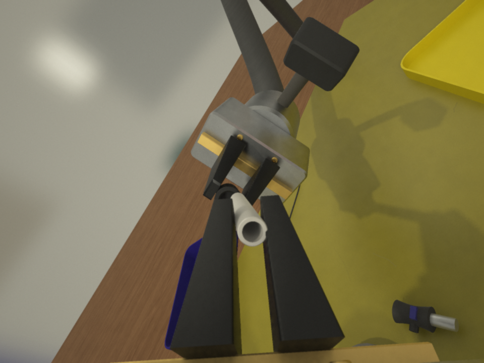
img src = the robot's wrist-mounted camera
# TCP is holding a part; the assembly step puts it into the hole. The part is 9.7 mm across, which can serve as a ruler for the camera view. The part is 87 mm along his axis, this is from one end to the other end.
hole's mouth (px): (228, 200)
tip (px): (237, 200)
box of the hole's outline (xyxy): [219, 192, 237, 209]
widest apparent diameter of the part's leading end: 15 px
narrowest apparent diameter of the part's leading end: 15 px
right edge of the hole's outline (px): (237, 200)
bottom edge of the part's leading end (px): (237, 207)
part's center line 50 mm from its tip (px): (243, 212)
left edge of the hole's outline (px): (219, 200)
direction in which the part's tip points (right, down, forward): [-0.07, -0.05, 1.00]
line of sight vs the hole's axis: 7°

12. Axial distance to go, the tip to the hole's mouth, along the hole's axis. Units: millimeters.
Unclear from nearly end-on: probably 0 to 16 mm. A side view would settle it.
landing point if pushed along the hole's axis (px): (237, 199)
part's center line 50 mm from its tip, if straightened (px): (243, 212)
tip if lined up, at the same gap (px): (228, 201)

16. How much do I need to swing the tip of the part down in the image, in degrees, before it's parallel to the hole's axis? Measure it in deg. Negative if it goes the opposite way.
0

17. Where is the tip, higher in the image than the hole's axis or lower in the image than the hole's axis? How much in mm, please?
higher, 1 mm
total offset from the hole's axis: 6 mm
